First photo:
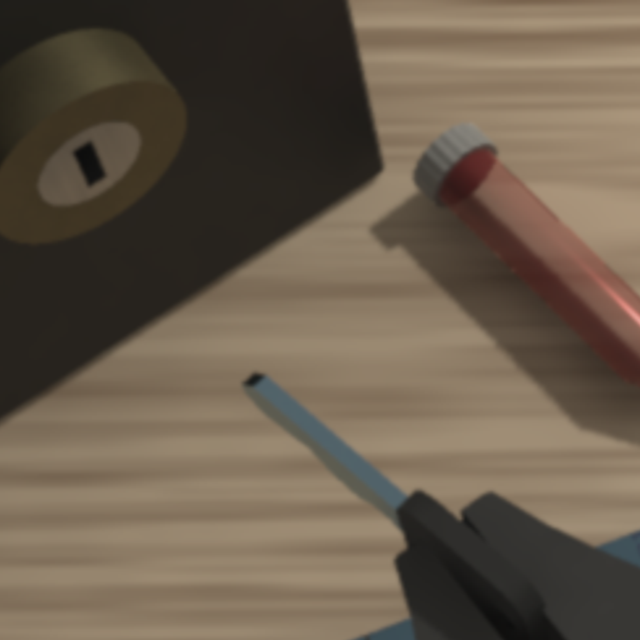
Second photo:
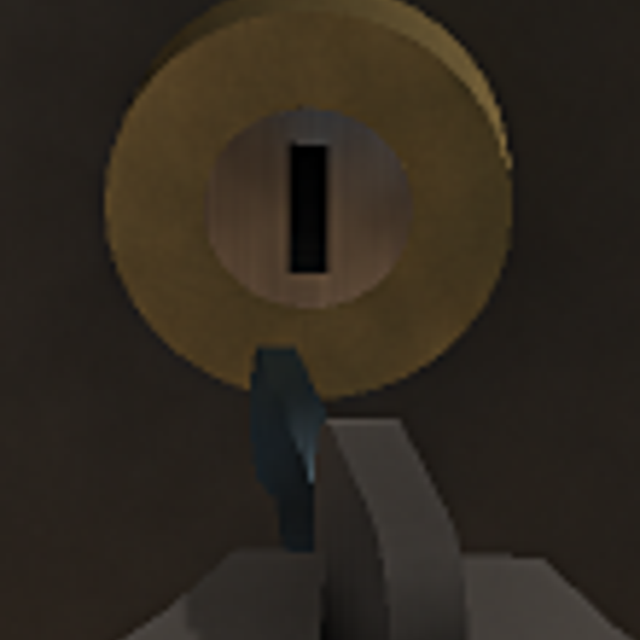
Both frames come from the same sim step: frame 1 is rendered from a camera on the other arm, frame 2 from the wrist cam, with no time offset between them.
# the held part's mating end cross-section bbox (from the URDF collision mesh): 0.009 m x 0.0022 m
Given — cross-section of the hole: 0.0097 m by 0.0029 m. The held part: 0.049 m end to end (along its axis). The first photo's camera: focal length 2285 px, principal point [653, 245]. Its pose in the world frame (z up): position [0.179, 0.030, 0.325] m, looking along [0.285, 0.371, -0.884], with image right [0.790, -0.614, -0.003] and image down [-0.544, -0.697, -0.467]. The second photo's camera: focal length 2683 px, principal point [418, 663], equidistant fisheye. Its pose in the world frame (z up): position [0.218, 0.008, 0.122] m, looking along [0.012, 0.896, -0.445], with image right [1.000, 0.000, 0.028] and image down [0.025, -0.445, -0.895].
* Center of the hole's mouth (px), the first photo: [89, 163]
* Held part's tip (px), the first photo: [249, 382]
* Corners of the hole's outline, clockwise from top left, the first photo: [71, 151], [91, 139], [107, 176], [88, 188]
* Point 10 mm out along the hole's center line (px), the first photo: [130, 216]
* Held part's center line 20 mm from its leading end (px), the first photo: [363, 480]
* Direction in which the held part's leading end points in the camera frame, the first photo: [-0.75, -0.57, 0.34]
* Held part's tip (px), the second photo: [268, 403]
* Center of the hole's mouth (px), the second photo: [308, 209]
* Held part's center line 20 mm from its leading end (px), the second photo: [320, 532]
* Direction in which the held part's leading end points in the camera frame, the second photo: [-0.18, -0.42, 0.89]
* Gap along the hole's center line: 3.9 cm
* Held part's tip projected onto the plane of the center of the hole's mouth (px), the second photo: [297, 208]
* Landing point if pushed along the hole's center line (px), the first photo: [84, 166]
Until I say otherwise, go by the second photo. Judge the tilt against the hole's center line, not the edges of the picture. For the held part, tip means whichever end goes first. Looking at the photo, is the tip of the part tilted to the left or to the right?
To the left.
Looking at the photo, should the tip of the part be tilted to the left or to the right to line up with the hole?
To the right.
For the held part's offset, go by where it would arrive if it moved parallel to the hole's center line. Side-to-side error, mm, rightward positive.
-1 mm
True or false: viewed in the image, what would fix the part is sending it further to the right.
True
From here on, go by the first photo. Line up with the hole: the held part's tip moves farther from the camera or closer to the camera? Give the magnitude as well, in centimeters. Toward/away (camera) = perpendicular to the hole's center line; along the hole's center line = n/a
0.0 cm
